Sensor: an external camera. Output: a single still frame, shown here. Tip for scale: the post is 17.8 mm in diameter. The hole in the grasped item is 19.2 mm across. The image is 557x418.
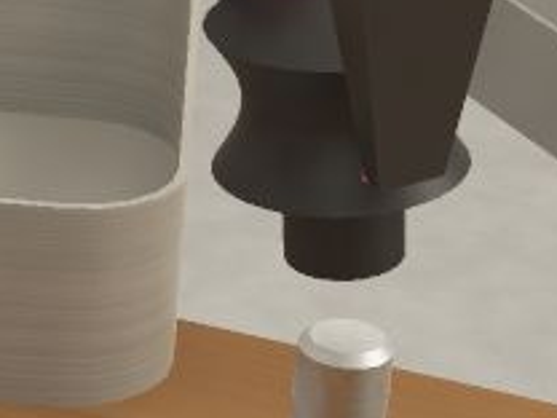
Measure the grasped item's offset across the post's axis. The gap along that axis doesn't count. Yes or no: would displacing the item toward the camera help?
Yes
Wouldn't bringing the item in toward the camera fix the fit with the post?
Yes
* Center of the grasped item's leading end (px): (345, 254)
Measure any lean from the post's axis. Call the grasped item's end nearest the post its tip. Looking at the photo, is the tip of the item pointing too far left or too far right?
It's pointing too far right.
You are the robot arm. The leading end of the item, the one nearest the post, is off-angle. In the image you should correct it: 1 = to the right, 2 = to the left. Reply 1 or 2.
2
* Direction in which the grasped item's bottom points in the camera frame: [-0.02, 0.88, 0.48]
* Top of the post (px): (347, 335)
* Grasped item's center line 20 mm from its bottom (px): (341, 154)
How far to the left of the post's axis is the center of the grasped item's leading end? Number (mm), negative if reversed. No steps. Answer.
+2
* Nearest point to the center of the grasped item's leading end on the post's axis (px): (355, 265)
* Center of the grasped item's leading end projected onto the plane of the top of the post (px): (337, 324)
